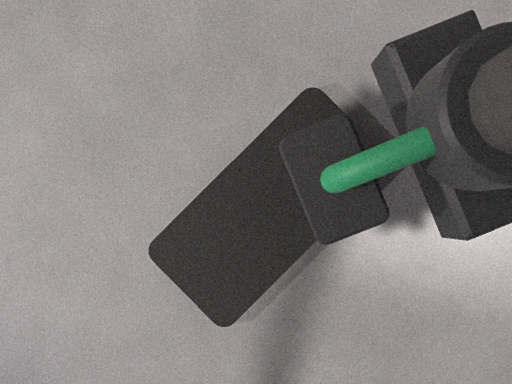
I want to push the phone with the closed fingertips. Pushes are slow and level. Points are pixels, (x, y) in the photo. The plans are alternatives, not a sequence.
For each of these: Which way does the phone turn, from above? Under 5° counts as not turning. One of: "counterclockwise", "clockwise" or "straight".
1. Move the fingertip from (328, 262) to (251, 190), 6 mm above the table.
straight
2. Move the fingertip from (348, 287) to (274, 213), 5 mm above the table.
straight
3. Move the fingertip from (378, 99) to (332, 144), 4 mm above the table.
straight
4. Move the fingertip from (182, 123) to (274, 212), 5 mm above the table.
straight
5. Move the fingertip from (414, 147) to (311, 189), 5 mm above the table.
straight
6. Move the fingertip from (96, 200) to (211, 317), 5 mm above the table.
counterclockwise
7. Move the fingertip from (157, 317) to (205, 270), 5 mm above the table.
straight
